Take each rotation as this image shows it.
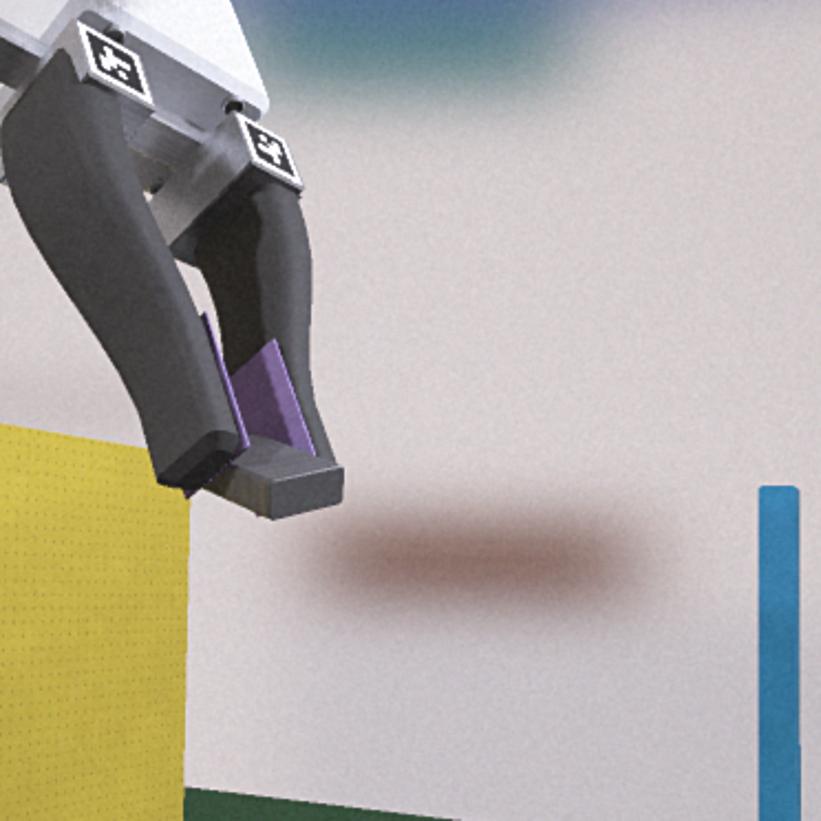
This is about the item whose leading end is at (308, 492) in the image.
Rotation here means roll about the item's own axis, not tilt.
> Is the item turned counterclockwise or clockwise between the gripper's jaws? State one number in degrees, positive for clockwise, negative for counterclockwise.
-23
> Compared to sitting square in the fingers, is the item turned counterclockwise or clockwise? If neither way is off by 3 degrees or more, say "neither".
counterclockwise
